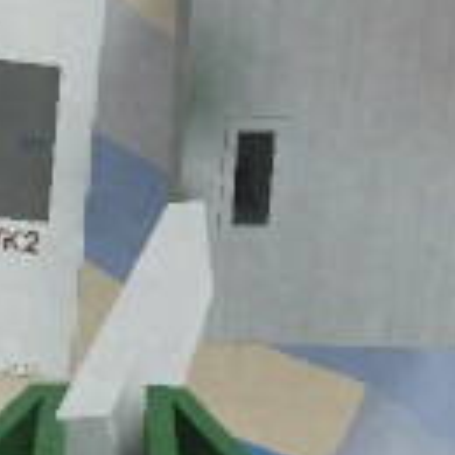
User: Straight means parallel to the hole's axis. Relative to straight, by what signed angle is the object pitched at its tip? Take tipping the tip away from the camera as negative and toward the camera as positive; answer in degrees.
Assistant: -4°
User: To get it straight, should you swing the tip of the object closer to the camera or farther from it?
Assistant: closer
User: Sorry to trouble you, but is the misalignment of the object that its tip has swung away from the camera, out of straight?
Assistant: Yes
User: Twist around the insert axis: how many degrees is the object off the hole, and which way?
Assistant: 9°, counterclockwise
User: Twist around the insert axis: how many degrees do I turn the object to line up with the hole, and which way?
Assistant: 9°, clockwise
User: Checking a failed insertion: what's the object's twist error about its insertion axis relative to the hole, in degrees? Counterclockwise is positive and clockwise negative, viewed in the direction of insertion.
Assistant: 9°
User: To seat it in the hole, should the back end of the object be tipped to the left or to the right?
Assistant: right
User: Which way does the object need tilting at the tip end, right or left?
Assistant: Left
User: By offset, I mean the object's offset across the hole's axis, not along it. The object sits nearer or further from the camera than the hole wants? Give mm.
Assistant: Further, 7.6 mm.
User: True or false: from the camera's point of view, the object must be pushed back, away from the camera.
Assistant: False
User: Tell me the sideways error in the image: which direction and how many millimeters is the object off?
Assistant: Left, 13.4 mm
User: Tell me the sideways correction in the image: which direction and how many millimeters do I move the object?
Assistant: Right, 13.4 mm
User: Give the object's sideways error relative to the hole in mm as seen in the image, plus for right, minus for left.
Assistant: -13.4 mm
